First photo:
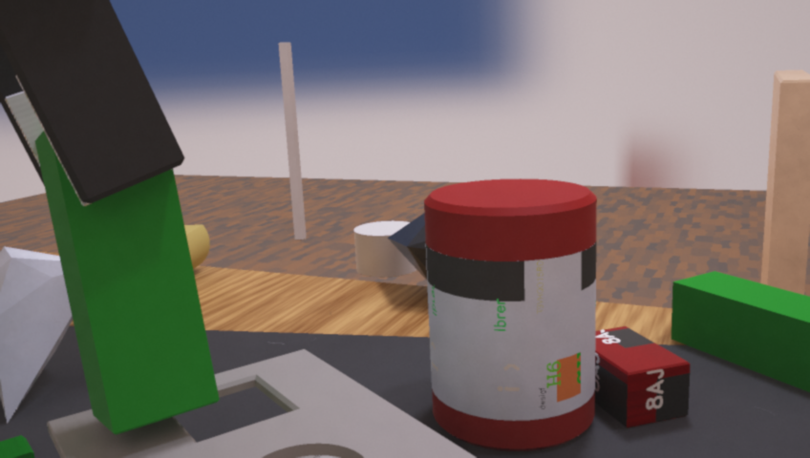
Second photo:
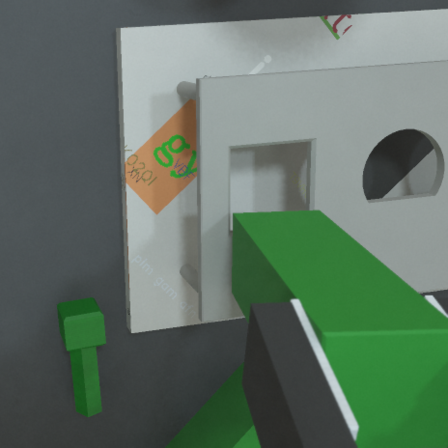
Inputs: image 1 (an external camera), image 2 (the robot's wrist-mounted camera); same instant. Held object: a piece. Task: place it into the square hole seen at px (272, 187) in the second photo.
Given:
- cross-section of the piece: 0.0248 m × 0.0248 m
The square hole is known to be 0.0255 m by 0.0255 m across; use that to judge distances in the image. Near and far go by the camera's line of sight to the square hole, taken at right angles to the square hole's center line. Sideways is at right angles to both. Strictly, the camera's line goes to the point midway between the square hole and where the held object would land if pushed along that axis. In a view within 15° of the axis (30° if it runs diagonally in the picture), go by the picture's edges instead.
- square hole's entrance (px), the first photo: (228, 405)
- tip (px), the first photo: (155, 409)
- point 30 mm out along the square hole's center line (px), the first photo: (216, 295)
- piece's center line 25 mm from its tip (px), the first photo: (135, 311)
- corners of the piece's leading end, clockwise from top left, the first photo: (96, 417), (188, 388), (217, 402), (116, 434)
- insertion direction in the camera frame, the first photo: [0.05, 0.97, 0.22]
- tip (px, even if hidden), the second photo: (274, 251)
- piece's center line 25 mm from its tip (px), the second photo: (303, 287)
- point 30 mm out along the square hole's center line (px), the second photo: (332, 216)
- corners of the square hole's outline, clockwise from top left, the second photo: (231, 149), (313, 141), (310, 224), (231, 233)
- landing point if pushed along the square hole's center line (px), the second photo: (267, 246)
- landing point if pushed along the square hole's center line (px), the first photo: (157, 425)

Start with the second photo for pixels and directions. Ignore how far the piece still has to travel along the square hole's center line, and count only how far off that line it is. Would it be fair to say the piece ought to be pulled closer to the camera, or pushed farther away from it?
pulled

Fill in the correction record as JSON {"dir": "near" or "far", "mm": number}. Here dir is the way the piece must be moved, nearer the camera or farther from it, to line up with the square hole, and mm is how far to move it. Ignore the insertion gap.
{"dir": "near", "mm": 8.9}

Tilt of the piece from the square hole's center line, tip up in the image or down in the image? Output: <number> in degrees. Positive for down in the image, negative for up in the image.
-7

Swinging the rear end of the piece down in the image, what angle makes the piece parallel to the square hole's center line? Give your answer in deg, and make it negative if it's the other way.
-7

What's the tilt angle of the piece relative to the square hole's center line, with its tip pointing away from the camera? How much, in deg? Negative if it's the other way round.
9

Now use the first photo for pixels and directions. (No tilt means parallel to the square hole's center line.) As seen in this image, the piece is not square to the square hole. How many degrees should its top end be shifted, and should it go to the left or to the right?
4 degrees, to the right
